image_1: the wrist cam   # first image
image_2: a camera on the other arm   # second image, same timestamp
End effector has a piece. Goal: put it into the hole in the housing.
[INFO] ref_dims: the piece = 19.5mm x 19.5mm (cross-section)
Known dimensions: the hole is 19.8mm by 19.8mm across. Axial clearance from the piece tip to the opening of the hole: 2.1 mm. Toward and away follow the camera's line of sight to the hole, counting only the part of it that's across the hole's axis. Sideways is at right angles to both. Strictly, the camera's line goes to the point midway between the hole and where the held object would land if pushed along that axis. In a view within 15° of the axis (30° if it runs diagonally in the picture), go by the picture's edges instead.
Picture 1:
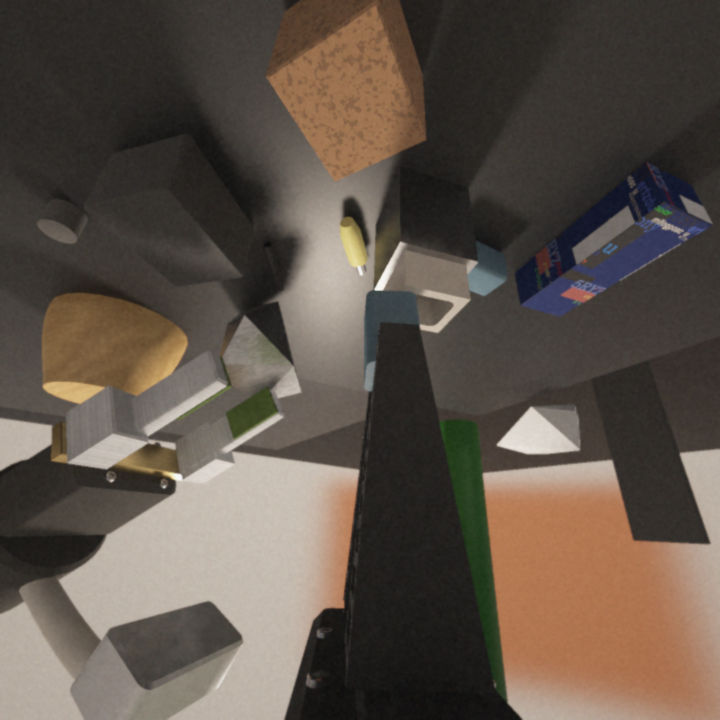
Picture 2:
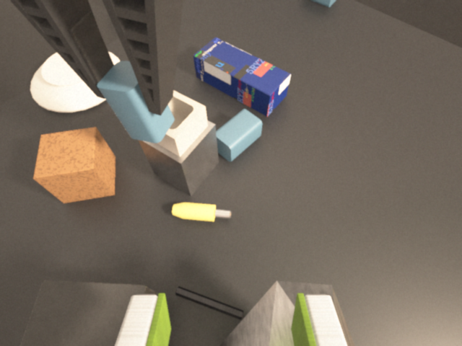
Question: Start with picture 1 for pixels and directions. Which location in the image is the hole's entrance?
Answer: (423, 311)
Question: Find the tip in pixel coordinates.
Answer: (389, 308)
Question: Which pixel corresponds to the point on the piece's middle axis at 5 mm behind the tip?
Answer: (389, 317)
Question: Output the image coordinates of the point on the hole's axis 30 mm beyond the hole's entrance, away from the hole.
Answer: (426, 378)
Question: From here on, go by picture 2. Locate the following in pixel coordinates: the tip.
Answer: (152, 127)
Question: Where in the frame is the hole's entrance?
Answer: (171, 111)
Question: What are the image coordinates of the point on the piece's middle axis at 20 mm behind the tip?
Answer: (136, 98)
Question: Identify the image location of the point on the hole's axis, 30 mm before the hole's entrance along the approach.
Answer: (159, 68)
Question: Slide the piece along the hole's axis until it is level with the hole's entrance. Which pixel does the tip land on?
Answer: (153, 129)
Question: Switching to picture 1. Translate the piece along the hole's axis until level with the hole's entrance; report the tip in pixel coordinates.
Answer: (389, 304)
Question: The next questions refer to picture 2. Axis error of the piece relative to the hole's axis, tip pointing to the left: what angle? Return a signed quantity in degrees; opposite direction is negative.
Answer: -6
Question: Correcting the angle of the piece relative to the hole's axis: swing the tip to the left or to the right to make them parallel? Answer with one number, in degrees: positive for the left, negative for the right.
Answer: 6
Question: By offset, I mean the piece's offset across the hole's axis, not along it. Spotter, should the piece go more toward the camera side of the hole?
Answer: No
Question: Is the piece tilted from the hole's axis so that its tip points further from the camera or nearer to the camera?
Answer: Nearer
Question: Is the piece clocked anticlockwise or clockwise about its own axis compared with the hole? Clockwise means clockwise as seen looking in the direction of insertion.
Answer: Anticlockwise
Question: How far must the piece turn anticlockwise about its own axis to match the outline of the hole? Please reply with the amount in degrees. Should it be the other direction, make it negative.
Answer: -13
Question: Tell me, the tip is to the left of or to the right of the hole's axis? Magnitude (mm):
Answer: 12 mm left
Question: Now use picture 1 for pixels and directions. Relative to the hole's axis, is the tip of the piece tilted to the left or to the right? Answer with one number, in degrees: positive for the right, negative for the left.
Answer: -4
